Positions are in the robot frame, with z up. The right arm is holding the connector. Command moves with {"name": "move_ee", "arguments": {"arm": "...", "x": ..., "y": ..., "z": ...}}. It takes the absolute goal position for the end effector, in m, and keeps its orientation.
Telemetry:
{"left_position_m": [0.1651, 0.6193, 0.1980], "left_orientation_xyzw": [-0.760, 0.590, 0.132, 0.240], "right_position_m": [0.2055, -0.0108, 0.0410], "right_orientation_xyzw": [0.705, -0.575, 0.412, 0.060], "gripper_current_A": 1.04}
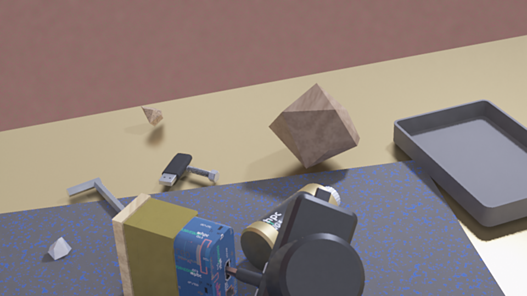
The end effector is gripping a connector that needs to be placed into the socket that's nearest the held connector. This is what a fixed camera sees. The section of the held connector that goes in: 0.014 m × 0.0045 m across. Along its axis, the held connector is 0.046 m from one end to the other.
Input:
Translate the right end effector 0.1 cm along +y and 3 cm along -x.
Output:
{"name": "move_ee", "arguments": {"arm": "right", "x": 0.1755, "y": -0.0098, "z": 0.0410}}
